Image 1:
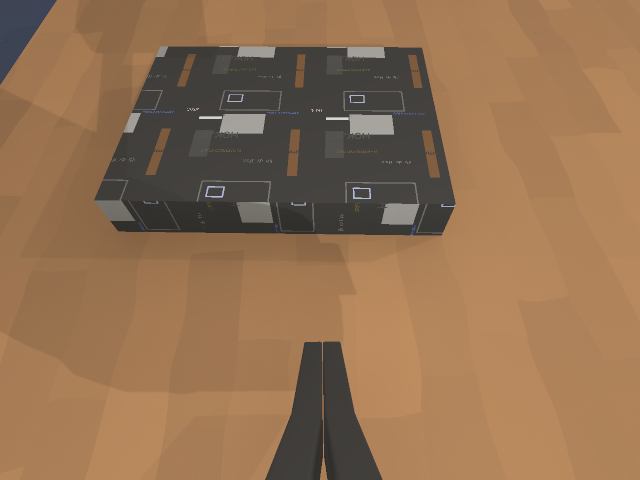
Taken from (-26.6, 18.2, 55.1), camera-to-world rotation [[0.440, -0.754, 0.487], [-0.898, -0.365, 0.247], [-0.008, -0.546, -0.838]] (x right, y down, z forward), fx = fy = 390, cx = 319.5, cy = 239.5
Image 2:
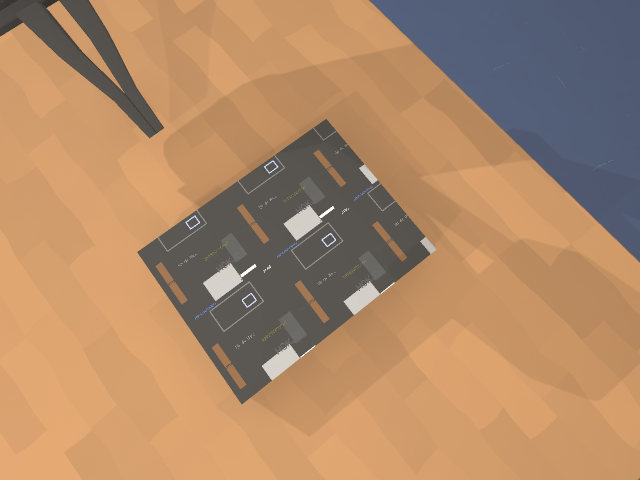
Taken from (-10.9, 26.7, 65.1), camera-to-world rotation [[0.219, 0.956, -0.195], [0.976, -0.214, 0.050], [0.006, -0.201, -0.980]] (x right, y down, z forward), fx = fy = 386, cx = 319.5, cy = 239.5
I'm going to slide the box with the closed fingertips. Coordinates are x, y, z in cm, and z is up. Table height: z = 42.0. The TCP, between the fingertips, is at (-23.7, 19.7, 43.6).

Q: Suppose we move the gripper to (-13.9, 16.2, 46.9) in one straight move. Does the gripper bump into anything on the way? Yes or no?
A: No

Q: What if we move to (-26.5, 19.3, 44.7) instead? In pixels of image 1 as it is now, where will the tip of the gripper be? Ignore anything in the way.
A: (282, 464)

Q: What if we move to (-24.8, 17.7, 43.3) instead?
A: (370, 433)

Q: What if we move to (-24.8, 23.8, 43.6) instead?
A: (186, 334)
